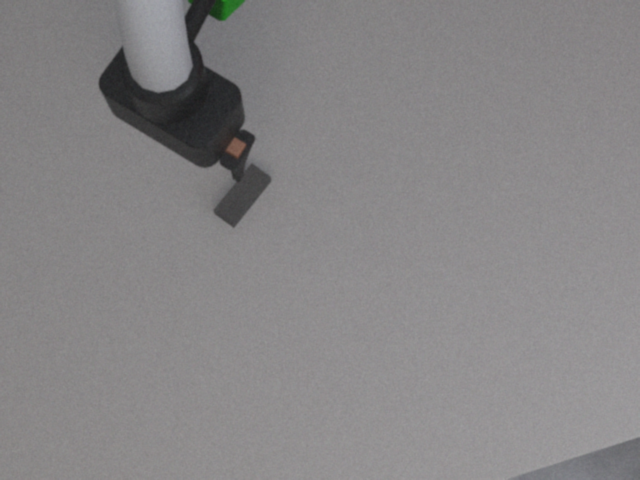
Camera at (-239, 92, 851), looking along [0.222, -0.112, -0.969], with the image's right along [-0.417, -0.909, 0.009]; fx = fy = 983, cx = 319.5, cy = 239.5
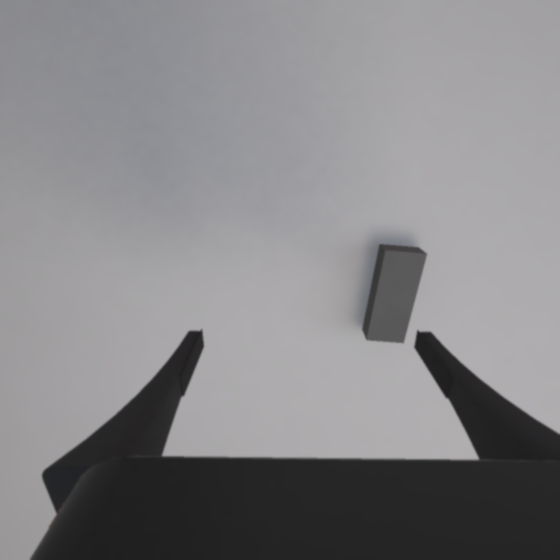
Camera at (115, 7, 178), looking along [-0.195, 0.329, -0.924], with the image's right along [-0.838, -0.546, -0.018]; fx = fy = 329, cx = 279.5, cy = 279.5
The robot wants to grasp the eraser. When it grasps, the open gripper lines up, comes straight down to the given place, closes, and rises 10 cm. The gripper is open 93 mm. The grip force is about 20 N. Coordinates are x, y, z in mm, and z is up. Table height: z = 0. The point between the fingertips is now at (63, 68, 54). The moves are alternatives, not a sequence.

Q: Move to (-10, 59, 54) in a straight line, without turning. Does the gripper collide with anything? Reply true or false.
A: false

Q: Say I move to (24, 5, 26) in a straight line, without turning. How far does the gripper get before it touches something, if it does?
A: All the way

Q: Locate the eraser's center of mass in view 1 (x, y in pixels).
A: (242, 195)
